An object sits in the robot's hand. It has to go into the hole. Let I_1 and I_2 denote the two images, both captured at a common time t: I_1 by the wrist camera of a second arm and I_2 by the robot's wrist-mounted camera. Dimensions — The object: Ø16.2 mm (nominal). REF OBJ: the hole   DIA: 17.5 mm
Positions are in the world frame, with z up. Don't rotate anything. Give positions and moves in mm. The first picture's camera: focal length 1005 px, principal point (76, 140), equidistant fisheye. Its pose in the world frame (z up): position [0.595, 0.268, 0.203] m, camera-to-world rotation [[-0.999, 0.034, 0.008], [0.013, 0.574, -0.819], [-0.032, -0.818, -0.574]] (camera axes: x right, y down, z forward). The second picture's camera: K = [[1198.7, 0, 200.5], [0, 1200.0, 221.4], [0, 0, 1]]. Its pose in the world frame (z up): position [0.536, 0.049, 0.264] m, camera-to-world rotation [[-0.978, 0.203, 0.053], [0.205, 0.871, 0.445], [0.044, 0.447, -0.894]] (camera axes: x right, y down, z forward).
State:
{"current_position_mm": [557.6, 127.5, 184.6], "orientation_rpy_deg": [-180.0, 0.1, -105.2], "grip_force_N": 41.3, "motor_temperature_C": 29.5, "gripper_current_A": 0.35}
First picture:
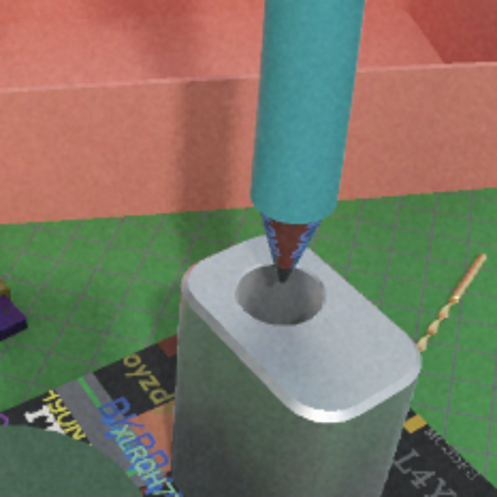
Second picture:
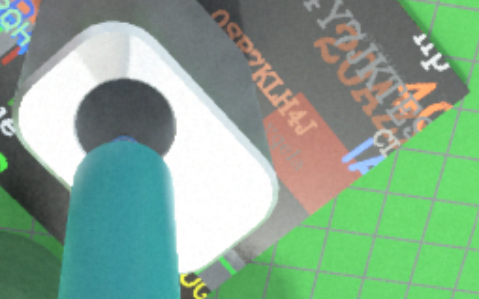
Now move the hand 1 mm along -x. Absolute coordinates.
[556.6, 127.5, 184.6]
